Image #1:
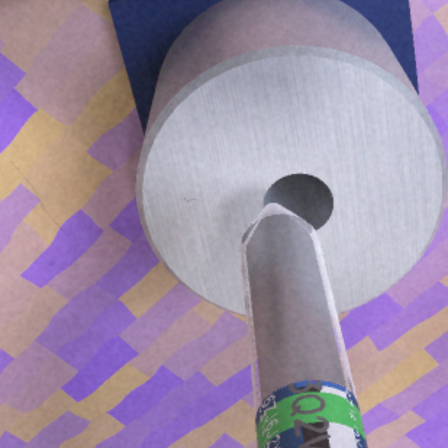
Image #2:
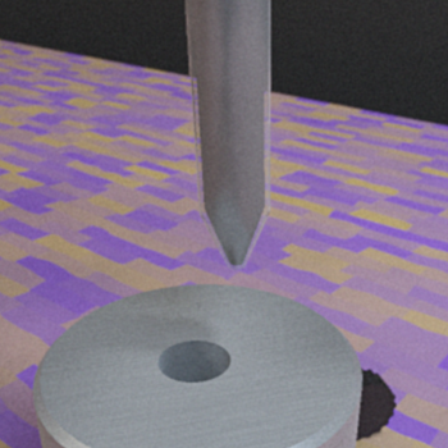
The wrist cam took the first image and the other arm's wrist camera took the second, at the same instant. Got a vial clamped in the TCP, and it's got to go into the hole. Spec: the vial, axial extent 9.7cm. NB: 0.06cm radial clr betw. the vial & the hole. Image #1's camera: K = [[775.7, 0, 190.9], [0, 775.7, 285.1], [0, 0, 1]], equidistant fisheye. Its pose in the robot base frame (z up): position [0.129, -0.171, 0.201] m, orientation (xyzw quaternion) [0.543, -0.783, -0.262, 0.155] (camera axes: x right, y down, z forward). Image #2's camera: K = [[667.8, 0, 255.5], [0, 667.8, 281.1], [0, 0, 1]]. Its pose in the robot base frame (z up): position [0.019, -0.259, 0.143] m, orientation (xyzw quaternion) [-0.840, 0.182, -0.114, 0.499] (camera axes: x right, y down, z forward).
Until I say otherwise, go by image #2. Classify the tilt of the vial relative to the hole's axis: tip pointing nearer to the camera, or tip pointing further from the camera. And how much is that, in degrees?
further, 3°
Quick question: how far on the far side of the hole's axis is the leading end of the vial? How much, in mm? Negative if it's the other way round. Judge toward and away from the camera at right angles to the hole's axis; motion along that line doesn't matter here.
6
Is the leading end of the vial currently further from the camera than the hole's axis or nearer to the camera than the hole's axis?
further
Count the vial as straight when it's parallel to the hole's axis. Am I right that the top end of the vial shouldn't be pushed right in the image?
No
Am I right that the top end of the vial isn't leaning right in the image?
Yes
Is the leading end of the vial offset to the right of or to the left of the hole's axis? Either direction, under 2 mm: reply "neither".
right
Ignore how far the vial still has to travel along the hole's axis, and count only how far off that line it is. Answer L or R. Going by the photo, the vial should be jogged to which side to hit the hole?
L
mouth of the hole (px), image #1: [298, 205]
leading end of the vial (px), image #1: [272, 210]
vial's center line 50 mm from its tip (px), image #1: [308, 425]
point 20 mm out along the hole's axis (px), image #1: [306, 261]
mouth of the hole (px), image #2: [194, 360]
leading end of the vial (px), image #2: [236, 265]
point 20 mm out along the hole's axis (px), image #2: [190, 268]
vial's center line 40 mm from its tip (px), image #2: [229, 47]
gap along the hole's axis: 17 mm
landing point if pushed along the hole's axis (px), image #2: [236, 341]
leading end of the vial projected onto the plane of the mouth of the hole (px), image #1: [268, 166]
